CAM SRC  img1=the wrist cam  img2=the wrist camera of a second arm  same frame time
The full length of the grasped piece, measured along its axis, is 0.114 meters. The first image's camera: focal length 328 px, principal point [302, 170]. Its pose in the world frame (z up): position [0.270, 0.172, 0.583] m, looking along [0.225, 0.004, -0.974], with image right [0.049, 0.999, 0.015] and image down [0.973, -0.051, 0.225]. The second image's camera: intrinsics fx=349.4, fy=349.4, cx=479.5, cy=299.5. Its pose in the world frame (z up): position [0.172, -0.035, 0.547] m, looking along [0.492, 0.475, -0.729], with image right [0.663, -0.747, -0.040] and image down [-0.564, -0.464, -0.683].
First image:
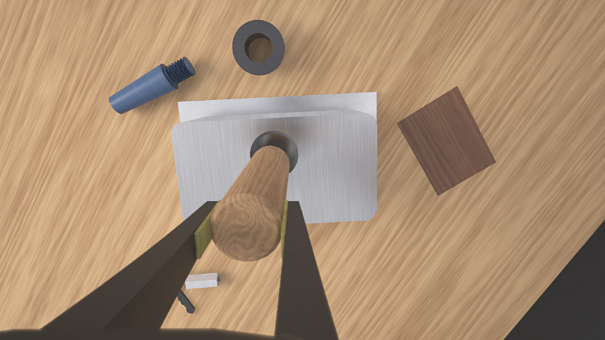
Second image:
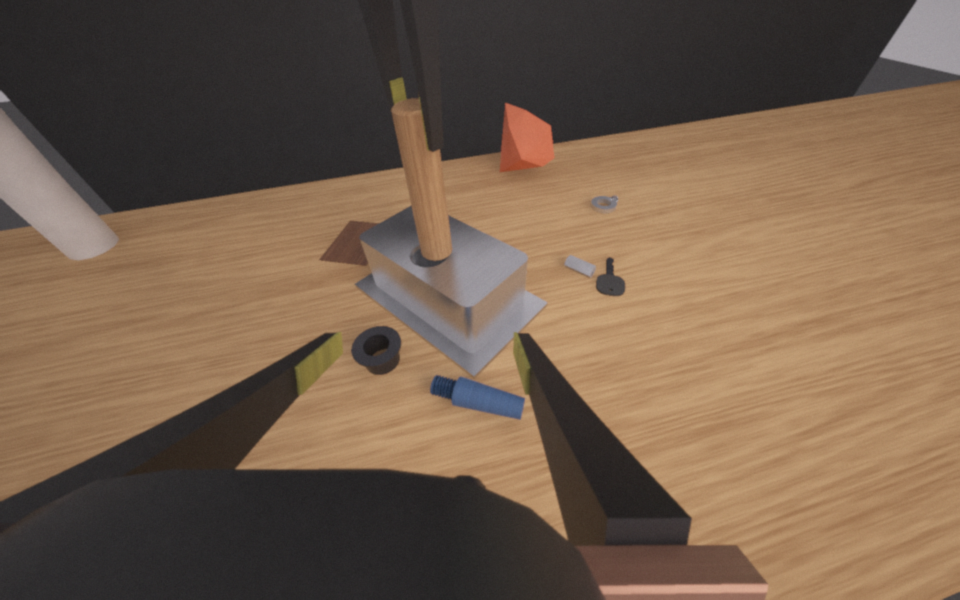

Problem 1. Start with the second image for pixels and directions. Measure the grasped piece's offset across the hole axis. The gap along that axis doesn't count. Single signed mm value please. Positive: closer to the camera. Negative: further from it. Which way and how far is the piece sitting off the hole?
-1.5
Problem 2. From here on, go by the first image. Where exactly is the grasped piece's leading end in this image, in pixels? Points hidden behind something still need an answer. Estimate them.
[270, 164]
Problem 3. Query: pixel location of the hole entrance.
[274, 154]
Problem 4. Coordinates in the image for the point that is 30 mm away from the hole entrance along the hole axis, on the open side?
[270, 163]
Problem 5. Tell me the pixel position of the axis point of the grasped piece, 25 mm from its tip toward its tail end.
[267, 172]
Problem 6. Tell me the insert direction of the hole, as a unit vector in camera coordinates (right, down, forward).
[-0.02, -0.23, 0.97]
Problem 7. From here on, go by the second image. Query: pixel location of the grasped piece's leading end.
[437, 251]
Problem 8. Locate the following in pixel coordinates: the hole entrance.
[429, 254]
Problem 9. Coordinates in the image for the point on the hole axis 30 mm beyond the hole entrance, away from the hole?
[423, 224]
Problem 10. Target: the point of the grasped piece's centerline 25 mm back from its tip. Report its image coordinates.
[432, 227]
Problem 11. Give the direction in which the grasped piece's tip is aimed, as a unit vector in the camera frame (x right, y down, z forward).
[0.04, 0.68, 0.73]
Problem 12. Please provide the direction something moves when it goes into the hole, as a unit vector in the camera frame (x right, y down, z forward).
[0.04, 0.68, 0.73]
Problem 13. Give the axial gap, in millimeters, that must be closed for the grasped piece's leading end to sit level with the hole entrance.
0.2 mm
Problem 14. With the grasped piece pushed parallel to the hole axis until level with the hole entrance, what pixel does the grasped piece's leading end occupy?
[437, 251]
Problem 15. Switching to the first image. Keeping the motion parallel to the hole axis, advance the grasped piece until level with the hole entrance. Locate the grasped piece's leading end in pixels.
[270, 164]
